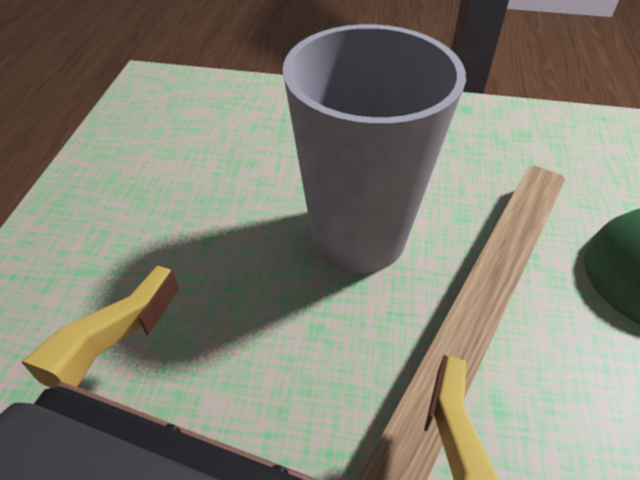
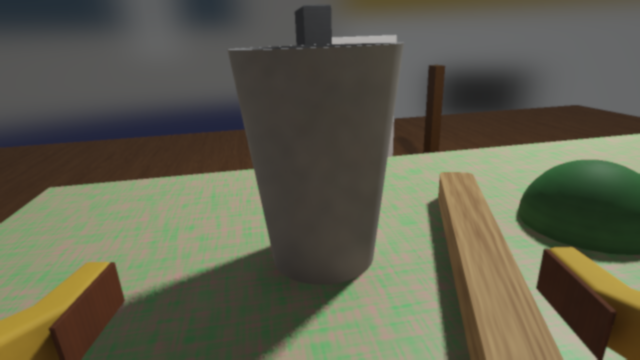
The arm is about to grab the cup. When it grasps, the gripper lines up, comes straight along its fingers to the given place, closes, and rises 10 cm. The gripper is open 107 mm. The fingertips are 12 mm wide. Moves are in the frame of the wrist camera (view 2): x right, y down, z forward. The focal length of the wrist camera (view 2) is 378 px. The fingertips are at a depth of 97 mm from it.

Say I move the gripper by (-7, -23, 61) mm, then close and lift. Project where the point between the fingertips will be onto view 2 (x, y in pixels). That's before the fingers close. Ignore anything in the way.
(308, 182)

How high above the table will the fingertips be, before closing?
50 mm

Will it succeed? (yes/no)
no
